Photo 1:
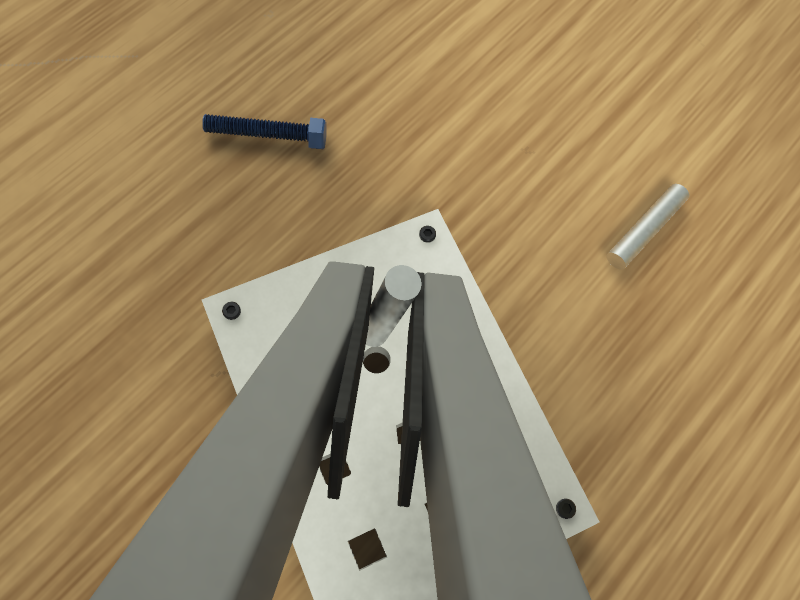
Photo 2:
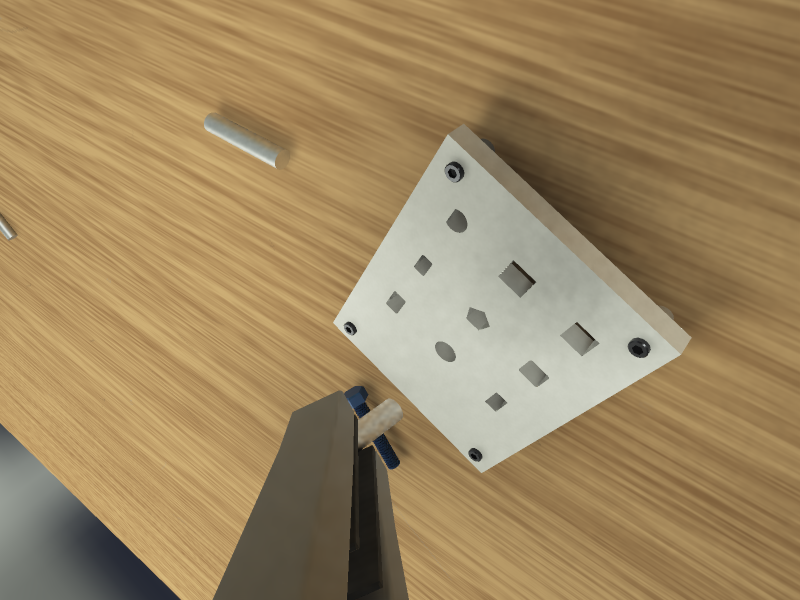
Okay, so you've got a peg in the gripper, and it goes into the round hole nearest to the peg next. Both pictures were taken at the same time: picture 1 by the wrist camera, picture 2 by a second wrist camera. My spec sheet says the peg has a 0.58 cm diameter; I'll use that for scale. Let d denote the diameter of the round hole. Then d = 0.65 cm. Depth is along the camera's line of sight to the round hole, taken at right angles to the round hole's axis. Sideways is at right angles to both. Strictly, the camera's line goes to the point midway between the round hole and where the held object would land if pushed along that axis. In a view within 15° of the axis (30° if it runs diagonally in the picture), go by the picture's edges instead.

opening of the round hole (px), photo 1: x=376, y=359
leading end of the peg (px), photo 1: x=373, y=332
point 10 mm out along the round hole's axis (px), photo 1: x=377, y=348
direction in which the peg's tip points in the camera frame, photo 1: [-0.20, 0.31, 0.93]
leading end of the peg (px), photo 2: x=393, y=409
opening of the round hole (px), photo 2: x=445, y=351
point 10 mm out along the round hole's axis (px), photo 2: x=422, y=374
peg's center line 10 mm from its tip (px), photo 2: x=364, y=431
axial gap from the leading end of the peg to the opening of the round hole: 22 mm
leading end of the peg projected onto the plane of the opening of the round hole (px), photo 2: x=447, y=354
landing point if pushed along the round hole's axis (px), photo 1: x=372, y=360
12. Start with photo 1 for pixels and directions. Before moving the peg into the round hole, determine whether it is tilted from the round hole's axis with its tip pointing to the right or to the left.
left
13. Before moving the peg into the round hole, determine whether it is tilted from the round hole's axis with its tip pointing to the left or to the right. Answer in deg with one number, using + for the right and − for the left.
-9
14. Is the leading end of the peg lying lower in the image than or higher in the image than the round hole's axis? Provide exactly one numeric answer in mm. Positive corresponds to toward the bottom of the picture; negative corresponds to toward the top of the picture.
0
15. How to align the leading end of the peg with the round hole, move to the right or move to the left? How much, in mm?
right, 1 mm
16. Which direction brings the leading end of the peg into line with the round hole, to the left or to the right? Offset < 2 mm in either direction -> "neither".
neither
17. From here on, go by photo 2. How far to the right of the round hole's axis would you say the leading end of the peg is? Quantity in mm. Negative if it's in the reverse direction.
+1
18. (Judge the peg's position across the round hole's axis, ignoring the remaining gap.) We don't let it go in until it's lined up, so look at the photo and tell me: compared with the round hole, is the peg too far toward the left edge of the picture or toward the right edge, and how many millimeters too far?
Toward the right edge, 1 mm
